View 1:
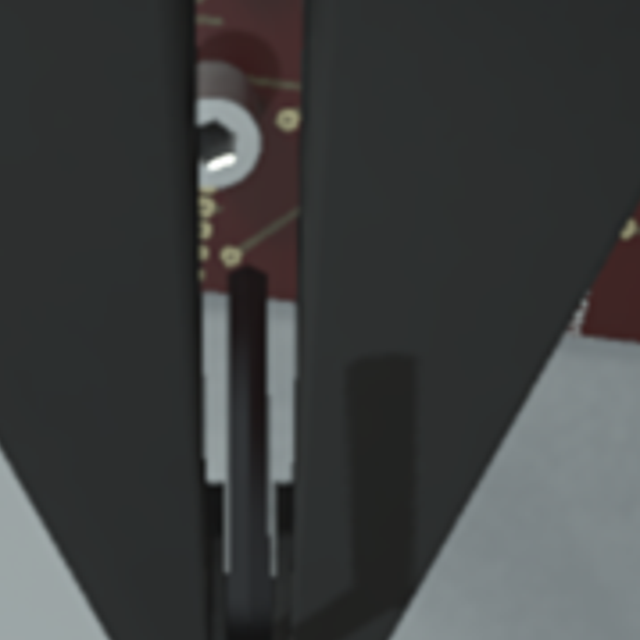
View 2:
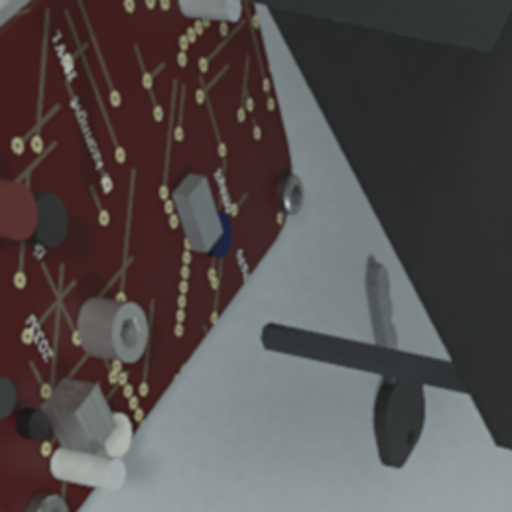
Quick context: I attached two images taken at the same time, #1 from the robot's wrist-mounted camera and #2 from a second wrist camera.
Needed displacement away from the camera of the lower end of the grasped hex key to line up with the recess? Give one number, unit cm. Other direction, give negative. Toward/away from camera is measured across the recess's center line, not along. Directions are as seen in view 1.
+0.10

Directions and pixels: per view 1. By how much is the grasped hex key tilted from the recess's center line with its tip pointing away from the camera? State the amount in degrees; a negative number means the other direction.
-3.1

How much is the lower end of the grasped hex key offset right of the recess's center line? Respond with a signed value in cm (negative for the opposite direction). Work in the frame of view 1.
+0.28

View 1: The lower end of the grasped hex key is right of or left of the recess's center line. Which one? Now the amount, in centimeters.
Right, 0.28 cm

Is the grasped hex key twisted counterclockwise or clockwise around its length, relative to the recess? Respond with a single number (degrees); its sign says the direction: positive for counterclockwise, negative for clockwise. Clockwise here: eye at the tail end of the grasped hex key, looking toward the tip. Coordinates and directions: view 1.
+8.4

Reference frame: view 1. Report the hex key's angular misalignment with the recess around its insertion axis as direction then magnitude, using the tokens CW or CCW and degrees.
CCW 8.4
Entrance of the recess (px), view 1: [212, 144]
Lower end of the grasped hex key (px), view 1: [247, 281]
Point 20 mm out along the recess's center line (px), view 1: [213, 288]
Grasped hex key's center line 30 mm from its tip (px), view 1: [248, 552]
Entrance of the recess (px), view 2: [130, 332]
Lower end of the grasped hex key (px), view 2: [265, 335]
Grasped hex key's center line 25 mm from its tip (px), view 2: [435, 372]
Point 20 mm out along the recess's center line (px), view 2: [256, 355]
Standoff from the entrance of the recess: 2.06 cm
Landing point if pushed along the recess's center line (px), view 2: [135, 313]
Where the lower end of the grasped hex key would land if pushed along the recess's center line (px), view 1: [243, 132]
